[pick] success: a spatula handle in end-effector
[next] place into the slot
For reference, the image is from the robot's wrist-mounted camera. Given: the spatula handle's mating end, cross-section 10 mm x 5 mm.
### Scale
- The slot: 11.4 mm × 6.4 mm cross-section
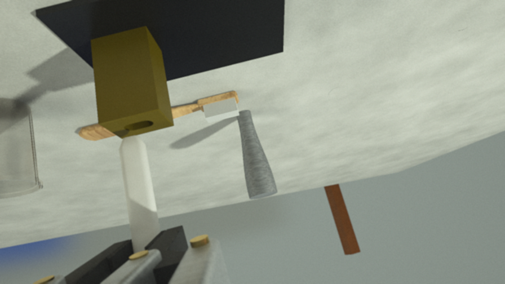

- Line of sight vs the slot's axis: 66 degrees
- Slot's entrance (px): (138, 125)
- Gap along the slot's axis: 4 mm
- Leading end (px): (130, 137)
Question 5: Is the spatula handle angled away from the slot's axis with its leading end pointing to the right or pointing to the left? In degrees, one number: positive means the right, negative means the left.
-2
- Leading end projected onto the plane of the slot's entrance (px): (129, 128)
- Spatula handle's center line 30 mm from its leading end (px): (142, 214)
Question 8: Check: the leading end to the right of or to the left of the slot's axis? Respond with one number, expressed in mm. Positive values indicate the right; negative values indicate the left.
-4
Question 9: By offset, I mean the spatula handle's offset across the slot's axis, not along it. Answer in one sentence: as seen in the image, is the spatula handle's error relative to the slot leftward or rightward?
Its error is leftward.
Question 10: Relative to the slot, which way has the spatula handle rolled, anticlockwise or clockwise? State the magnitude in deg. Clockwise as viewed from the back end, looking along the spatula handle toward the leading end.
Clockwise, 6 degrees
